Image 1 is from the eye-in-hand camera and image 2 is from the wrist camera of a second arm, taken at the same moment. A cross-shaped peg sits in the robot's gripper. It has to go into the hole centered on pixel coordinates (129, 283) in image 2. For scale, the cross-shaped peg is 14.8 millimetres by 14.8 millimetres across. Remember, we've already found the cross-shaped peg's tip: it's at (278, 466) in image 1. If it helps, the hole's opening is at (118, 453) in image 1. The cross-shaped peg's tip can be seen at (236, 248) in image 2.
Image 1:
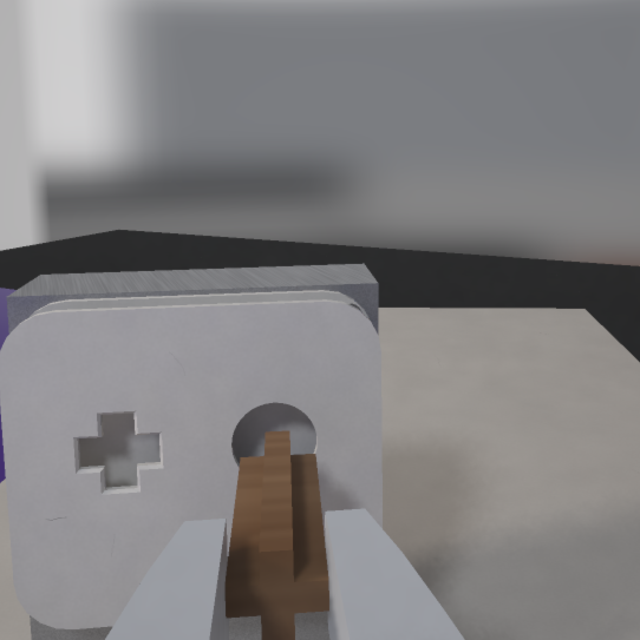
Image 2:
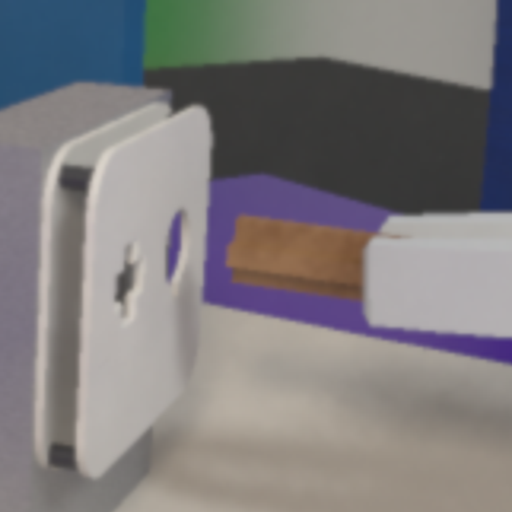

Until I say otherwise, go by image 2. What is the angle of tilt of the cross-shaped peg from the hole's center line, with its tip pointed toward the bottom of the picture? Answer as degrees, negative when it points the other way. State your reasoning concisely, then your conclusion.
Tip at (236, 248)
30 mm back along its center line: (363, 266)
If it were straight, that would be at (364, 264)
The difference has a component of 1.7 px toward the bottom of the picture
At about 4.48 px/mm, that's 1.7 / 4.48 = 0.4 mm
Its back end leans asin(0.4 / 30) = 1° that way, so its tip points toward the top of the picture
Answer: -1
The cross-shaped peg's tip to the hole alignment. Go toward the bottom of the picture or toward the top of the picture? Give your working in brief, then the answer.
Tip at (236, 248), hole at (129, 283)
Gap along the axis ≈ 14.0 mm
Pushed straight in, it lands at (178, 240)
Its miss has a component of 48.9 px toward the top of the picture
Scale that way ≈ 4.51 px/mm
Offset = 48.9 / 4.51 = 10.8 mm
Answer: down
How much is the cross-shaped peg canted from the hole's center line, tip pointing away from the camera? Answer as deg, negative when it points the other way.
1
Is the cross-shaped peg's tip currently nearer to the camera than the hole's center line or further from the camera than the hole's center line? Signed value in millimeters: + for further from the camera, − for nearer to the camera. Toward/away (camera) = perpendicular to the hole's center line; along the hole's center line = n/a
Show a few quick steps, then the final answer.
Image 2: tip at (236, 248), hole at (129, 283)
Image 1: tip at (278, 466), hole at (118, 453)
Let g be the gap along the axis, d the offset away from image 2's camera, and s the offset downward in image 2
s ≈ -10.8 mm
In image 2 it looks 23.1 mm out along the axis: 0.95 g + 0.31 d + 0.01 s = 23.1
In image 1 it looks 29.7 mm across the axis (right is positive): 0.99 d + 0.16 s = 29.7
Solving: g = 14.1 mm, d = 31.7 mm
Answer: 31.7
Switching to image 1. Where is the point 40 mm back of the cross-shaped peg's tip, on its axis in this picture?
(277, 598)
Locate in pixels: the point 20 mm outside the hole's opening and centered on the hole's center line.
(97, 501)
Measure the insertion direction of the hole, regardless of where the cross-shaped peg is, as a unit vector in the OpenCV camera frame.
[-0.11, -0.12, 0.99]
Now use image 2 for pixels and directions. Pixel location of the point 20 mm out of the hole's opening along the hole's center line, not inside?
(220, 296)
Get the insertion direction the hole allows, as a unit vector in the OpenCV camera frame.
[-0.90, -0.10, 0.43]
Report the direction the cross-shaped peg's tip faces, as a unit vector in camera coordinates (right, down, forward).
[-0.88, -0.11, 0.45]
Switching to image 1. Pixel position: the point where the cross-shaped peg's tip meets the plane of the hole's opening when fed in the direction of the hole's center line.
(277, 436)
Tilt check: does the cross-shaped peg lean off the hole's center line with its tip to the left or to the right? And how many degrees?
right, 1 degree
